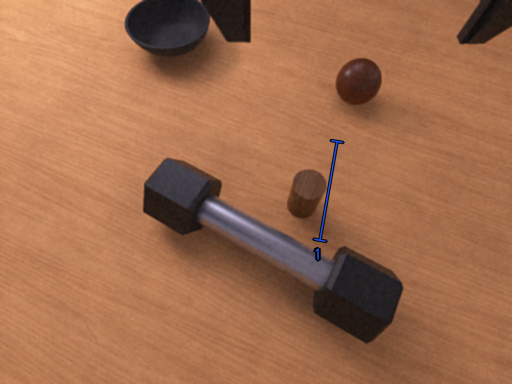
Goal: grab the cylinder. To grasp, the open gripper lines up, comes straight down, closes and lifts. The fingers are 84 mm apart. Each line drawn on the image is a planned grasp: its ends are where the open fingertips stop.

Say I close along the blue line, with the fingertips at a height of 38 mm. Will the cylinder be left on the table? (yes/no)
yes
